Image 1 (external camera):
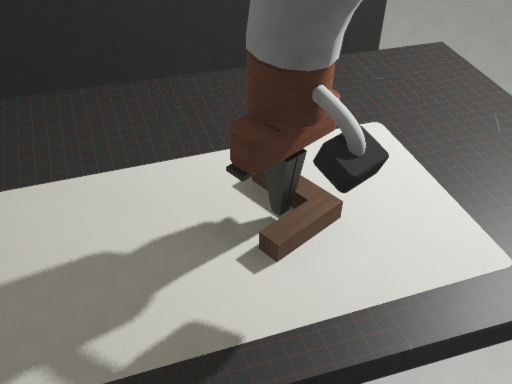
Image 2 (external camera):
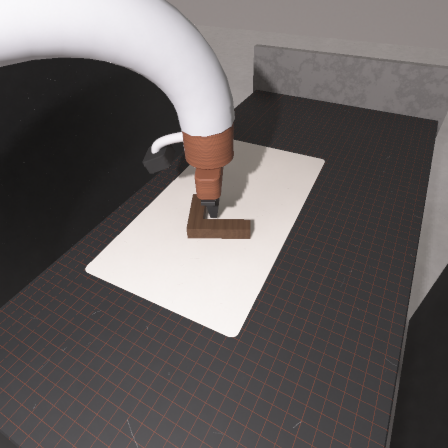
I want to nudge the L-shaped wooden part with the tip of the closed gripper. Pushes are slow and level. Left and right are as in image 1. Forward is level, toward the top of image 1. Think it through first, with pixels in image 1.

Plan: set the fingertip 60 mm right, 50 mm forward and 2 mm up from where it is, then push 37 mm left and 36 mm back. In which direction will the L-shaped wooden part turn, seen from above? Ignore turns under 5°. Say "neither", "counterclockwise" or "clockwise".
Center of mass: [294, 205]
Path: [335, 179] to [302, 200]
Looking along the push, its line passes 1 mm left of the center of mass.
That leaves almost no lever to turn it.
Answer: neither
